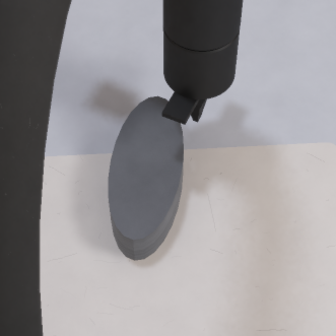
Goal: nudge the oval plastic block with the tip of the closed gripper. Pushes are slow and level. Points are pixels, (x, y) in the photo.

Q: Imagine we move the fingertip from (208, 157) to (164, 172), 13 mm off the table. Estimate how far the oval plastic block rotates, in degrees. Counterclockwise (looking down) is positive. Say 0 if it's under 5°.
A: 0
